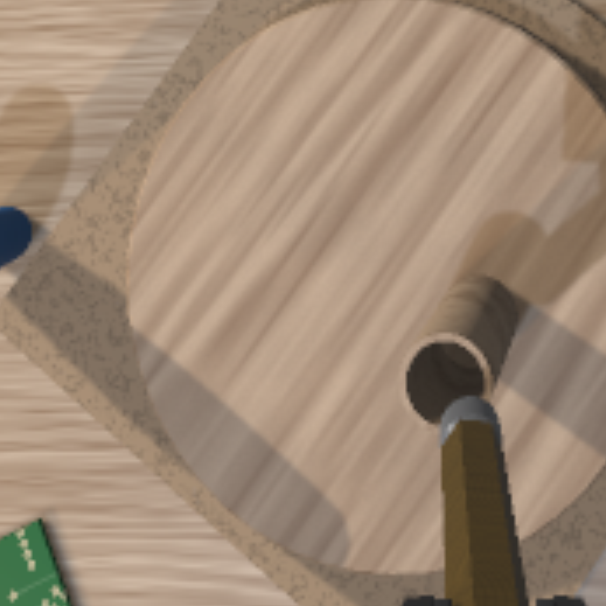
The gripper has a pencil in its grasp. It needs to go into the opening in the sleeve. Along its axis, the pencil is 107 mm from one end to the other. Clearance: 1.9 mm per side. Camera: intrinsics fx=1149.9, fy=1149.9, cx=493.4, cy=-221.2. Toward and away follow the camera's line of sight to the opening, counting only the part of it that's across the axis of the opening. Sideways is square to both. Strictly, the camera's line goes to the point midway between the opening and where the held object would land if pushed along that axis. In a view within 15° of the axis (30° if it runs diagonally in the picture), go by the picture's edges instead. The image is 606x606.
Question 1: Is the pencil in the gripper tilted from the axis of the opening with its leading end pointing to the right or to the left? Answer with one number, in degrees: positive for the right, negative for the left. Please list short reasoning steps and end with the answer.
Leading end at (469, 426)
50 mm back along its center line: (483, 564)
If it were straight, that would be at (416, 562)
The difference has a component of 63.3 px to the right
At about 7.64 px/mm, that's 63.3 / 7.64 = 8.3 mm
Its back end leans asin(8.3 / 50) = 10° that way, so its leading end points to the left
Final answer: -10

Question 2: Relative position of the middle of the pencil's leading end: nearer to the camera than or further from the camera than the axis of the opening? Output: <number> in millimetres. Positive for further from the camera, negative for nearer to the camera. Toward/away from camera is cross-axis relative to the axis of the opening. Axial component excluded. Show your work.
Leading end at (469, 426), opening at (445, 383)
Gap along the axis ≈ 2.8 mm
Pushed straight in, it lands at (472, 420)
Its miss has a component of 19.4 px further from the camera
Scale that way ≈ 5.8 px/mm
Offset = 19.4 / 5.8 = 3.3 mm
Final answer: 3.3
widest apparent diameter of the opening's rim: 86 px
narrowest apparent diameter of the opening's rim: 78 px
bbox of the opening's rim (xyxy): [406, 340, 484, 427]
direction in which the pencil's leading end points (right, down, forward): [-0.06, 0.18, 0.98]
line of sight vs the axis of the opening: 20°
